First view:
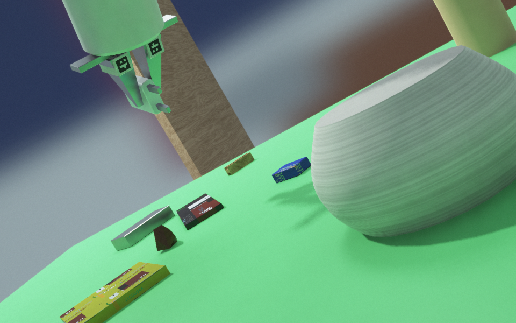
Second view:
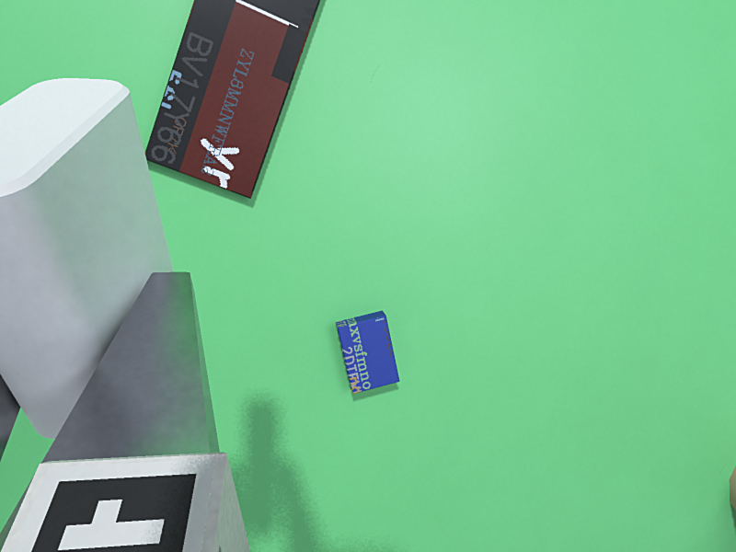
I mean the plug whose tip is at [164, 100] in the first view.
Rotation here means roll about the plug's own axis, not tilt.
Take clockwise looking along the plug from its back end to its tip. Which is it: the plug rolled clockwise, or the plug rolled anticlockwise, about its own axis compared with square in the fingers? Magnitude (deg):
Clockwise, 5°
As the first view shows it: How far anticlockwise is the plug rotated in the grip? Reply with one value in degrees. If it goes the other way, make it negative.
5
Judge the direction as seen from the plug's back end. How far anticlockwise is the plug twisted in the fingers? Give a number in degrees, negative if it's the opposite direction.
-5
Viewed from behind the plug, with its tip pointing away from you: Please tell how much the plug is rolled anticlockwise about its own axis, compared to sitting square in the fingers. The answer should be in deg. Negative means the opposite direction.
-5
